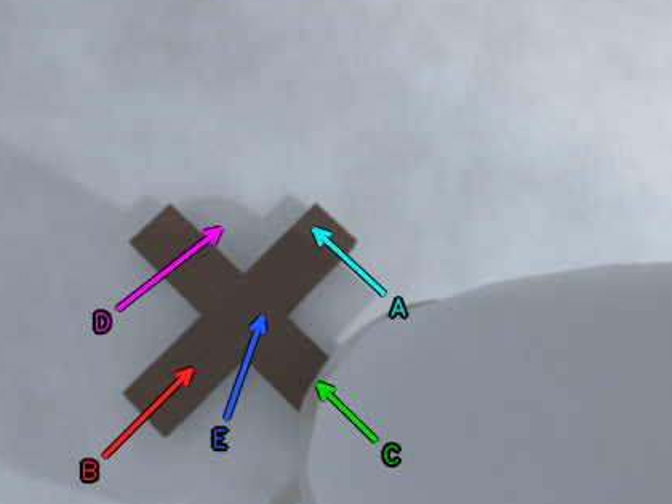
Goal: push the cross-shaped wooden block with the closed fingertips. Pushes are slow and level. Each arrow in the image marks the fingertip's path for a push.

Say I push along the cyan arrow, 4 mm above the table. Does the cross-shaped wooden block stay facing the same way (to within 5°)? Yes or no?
No
